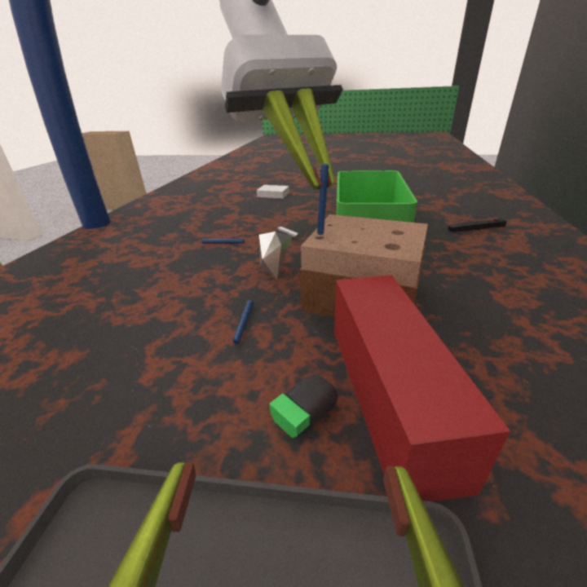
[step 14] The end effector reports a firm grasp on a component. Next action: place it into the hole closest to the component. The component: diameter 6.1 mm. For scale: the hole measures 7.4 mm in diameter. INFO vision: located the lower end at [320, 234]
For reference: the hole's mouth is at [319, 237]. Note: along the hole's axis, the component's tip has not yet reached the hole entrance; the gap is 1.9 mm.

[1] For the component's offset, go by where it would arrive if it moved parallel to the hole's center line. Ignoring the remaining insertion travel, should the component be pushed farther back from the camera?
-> No.

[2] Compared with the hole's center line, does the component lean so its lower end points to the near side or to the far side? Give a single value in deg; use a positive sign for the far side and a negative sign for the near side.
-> -2

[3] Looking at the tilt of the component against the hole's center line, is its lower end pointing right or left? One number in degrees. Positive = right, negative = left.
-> -3

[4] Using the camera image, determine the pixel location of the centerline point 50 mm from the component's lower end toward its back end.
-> [324, 173]

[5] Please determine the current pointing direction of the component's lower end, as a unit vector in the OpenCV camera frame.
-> [-0.02, 0.86, 0.51]

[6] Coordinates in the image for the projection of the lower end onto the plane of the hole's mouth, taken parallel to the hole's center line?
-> [320, 236]
